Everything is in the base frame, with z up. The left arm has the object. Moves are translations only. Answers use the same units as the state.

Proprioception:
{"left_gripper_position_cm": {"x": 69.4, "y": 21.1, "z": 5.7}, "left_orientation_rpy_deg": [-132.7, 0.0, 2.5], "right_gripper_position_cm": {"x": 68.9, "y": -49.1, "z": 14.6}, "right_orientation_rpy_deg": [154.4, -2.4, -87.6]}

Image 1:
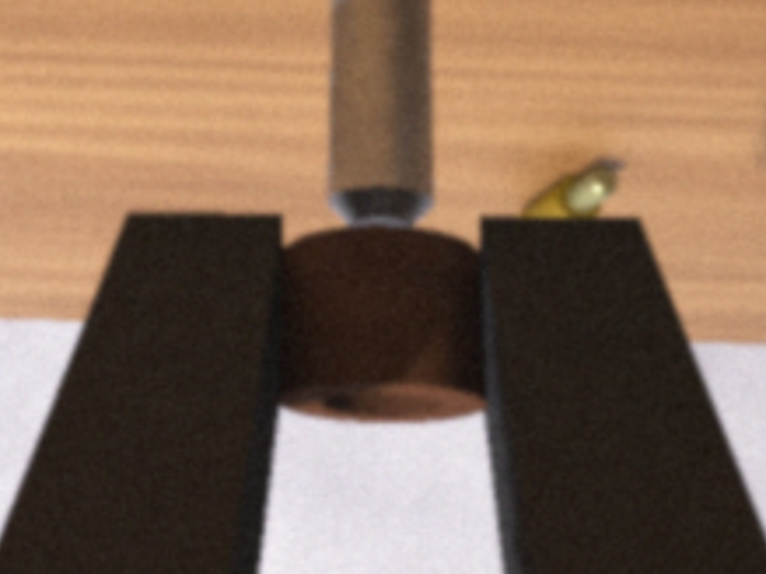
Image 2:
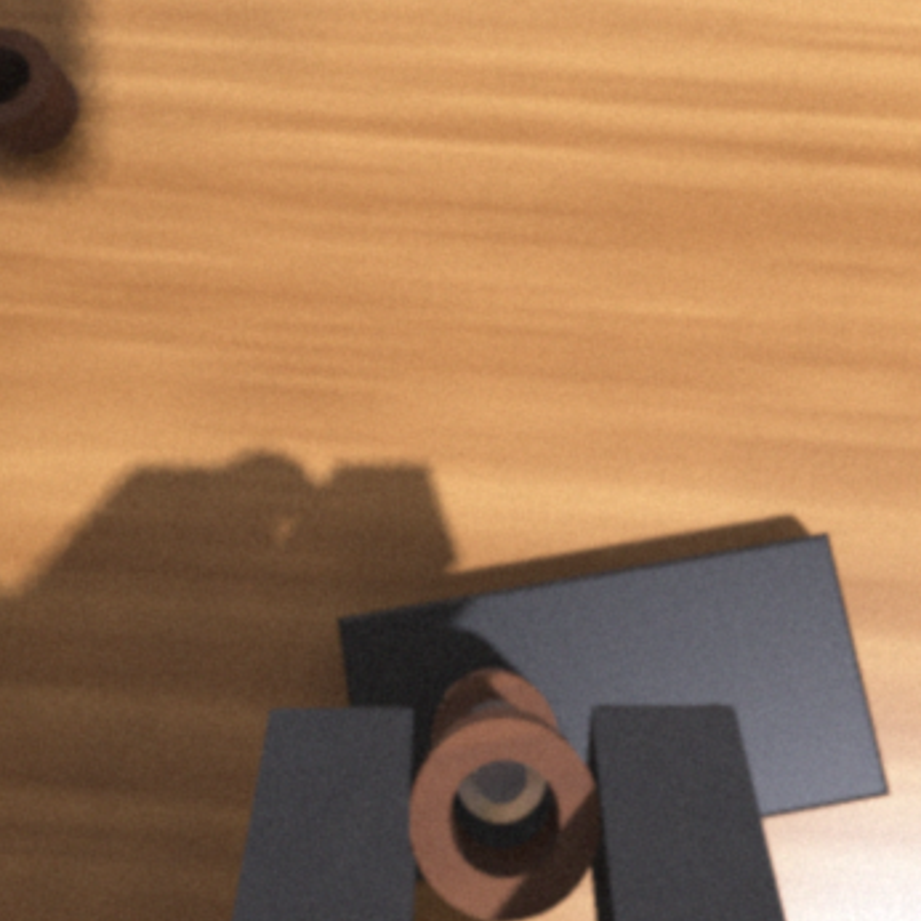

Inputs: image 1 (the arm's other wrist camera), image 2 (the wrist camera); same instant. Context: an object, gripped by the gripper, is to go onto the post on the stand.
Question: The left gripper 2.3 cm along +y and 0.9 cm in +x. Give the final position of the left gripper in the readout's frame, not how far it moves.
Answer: {"x": 70.3, "y": 23.4, "z": 5.7}

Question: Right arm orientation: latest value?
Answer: [154.4, -2.4, -87.6]
